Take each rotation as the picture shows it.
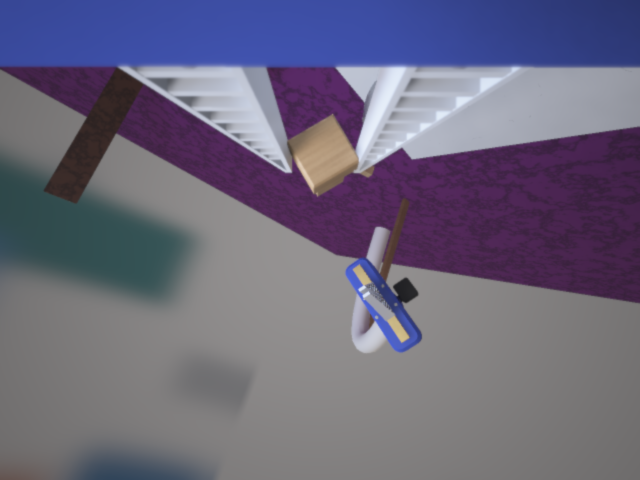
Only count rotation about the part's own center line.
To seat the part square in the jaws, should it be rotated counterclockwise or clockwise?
clockwise
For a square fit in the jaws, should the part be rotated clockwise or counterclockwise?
clockwise
